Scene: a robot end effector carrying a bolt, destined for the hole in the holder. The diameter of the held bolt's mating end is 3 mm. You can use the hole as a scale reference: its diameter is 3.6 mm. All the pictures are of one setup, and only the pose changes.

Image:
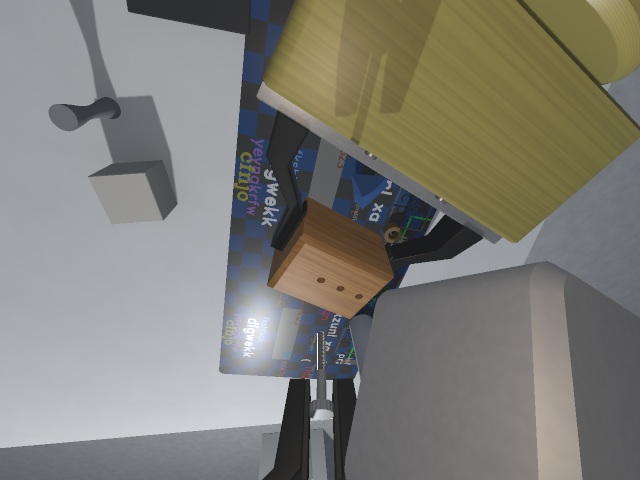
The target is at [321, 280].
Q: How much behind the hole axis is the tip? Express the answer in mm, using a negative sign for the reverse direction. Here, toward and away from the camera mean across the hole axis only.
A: 0.0

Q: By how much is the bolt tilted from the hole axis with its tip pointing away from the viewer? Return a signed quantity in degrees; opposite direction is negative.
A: 0

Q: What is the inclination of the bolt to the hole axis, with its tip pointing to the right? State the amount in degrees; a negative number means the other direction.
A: 0
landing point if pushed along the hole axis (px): [321, 280]

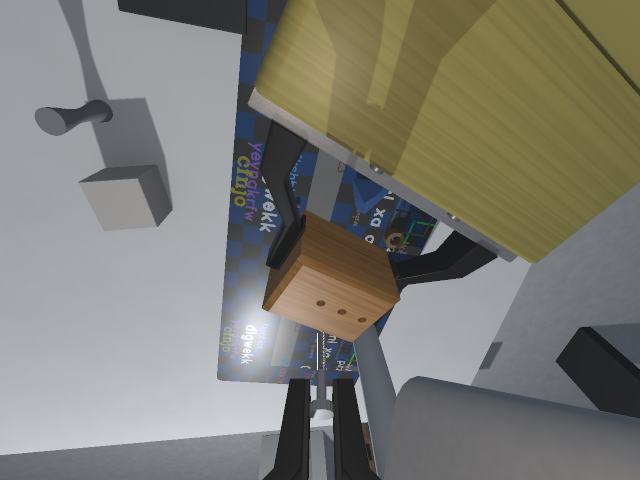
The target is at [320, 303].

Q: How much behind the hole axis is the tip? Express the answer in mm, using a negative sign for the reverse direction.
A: 0.0

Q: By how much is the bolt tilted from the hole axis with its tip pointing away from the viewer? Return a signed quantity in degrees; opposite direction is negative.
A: 0

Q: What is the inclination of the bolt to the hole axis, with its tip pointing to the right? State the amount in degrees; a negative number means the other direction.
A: 0
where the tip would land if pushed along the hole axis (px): [321, 303]

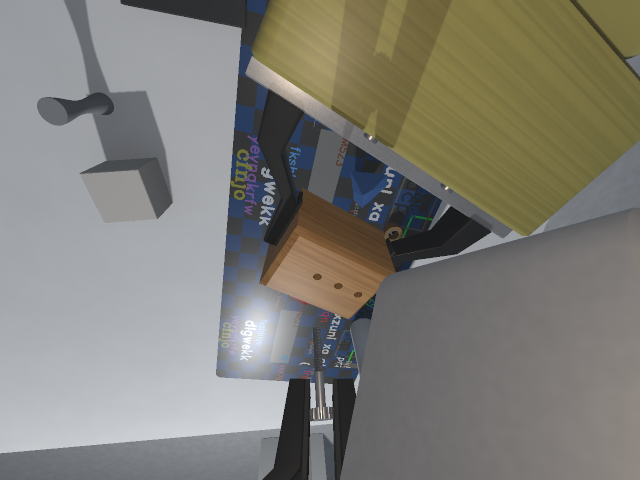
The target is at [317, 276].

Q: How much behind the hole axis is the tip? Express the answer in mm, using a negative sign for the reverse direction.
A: 2.4

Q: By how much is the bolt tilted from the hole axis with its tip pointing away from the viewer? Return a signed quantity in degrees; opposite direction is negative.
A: -17

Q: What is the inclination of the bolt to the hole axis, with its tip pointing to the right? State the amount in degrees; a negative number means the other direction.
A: -4
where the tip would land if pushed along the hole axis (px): [316, 281]

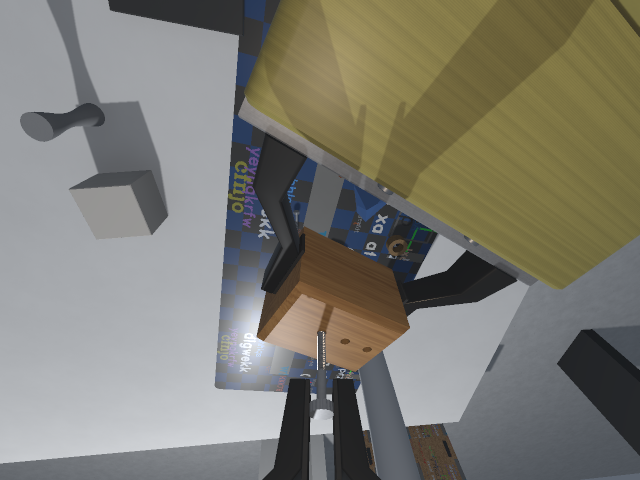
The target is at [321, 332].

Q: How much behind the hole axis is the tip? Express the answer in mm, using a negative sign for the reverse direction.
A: 0.0

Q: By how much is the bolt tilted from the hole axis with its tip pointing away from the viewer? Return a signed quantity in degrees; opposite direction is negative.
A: 0

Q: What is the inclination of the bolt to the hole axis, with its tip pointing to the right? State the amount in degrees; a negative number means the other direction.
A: 0
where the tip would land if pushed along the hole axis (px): [321, 332]

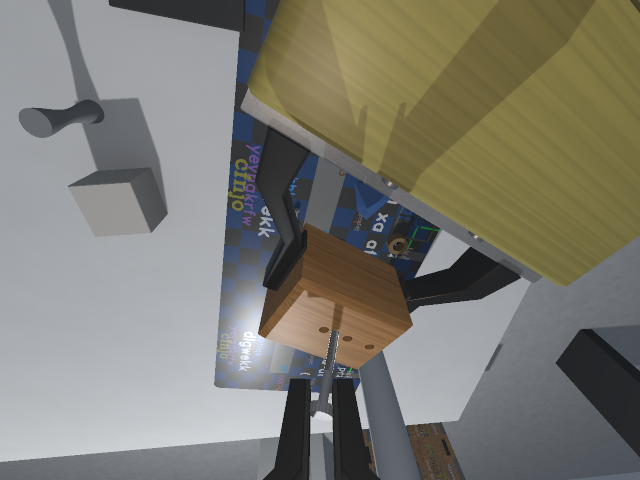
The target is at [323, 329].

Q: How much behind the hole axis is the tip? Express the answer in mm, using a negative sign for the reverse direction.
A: 0.2

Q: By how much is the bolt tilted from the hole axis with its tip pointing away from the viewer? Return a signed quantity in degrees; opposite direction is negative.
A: -4

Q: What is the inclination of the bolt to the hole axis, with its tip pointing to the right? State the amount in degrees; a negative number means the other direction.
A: 12
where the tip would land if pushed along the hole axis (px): [335, 330]

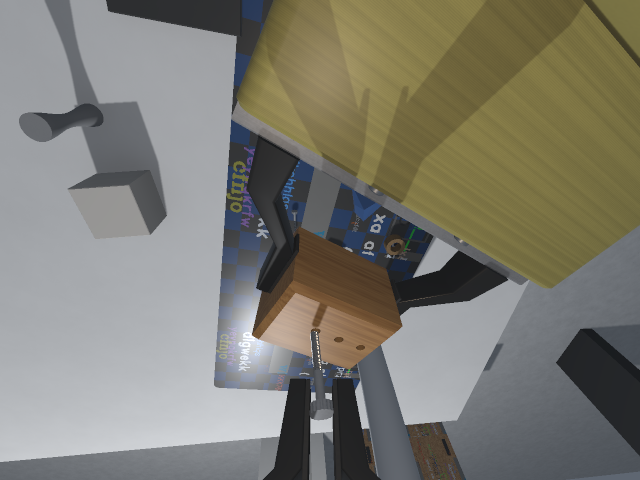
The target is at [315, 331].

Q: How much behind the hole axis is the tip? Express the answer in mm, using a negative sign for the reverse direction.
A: -1.2

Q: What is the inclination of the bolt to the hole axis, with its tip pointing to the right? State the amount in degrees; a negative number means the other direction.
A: -6
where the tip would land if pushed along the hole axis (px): [314, 329]

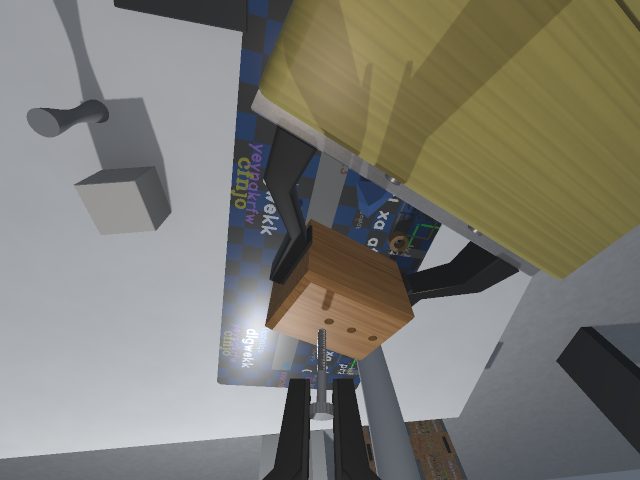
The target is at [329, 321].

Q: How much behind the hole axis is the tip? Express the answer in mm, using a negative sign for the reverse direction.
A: -1.1

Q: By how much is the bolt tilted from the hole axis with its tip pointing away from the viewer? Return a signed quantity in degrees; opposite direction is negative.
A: -6

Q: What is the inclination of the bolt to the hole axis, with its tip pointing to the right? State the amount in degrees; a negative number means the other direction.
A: 1
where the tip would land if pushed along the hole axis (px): [321, 319]
